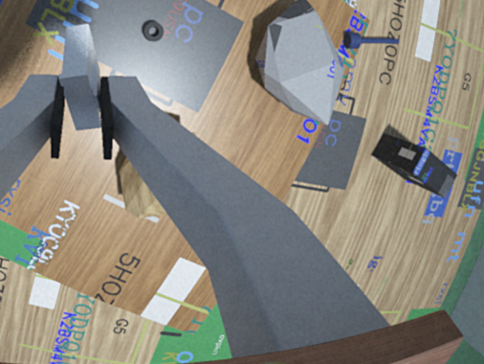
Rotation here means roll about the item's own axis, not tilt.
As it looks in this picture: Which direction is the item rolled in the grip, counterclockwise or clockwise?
counterclockwise
